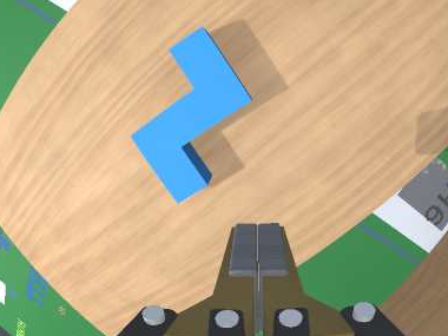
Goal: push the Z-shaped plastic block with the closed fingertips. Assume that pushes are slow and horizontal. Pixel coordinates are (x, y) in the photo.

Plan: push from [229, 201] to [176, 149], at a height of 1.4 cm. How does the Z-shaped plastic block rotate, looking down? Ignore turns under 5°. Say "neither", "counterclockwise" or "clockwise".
clockwise
